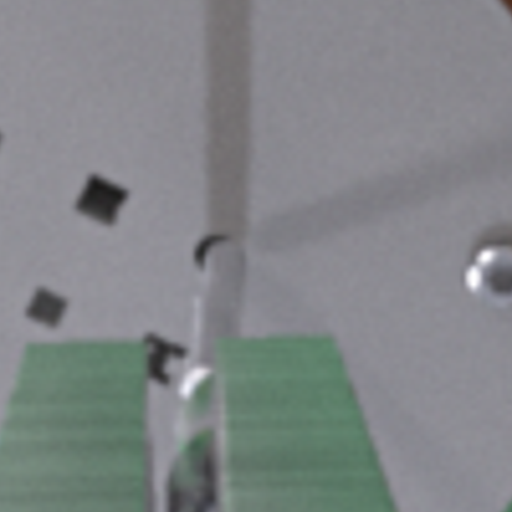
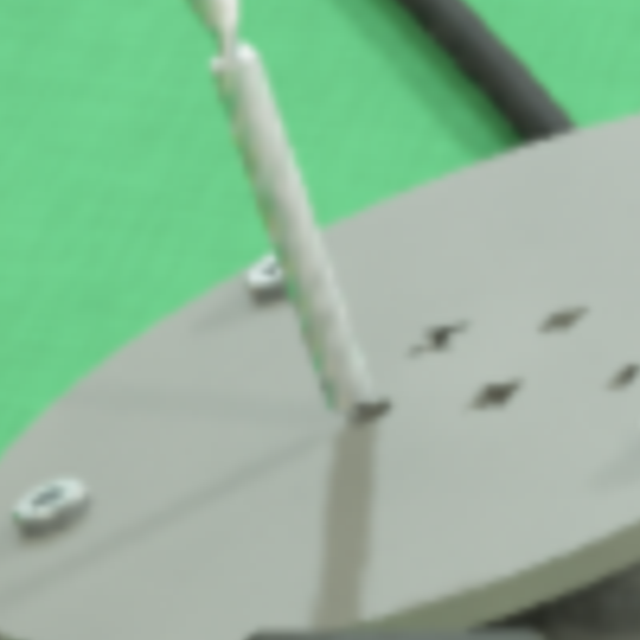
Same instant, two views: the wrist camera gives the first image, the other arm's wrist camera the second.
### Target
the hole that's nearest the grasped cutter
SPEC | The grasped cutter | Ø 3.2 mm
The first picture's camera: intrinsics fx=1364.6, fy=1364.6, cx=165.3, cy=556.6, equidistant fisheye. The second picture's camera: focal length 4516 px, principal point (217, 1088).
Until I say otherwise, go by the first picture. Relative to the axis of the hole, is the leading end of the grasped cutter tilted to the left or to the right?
Right
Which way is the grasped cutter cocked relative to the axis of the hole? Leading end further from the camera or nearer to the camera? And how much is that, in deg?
0°
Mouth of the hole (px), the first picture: (216, 255)
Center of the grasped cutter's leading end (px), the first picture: (226, 257)
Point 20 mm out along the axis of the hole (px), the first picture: (217, 359)
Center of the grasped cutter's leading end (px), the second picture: (351, 403)
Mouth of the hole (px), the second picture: (368, 413)
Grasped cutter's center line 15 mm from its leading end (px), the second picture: (279, 196)
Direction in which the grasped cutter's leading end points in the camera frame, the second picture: [0.32, 0.82, 0.47]
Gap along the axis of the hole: 1.1 mm
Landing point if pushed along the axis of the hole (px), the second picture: (357, 418)
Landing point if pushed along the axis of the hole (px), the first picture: (226, 253)
